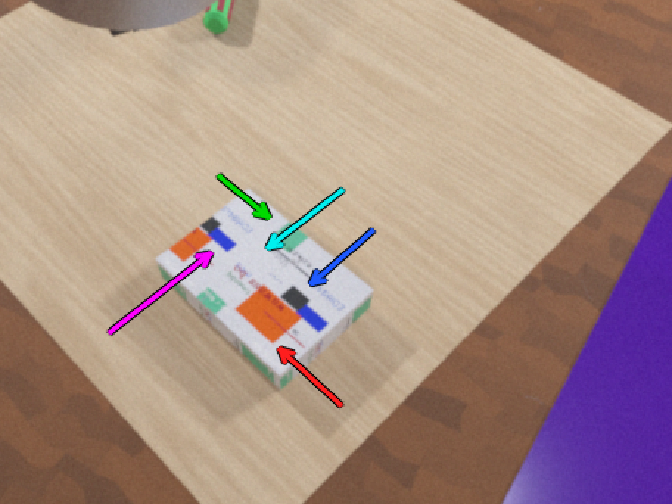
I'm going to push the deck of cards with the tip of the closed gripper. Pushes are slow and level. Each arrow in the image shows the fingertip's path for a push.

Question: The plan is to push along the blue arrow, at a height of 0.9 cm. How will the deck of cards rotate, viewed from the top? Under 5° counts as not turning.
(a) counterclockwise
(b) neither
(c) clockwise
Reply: c
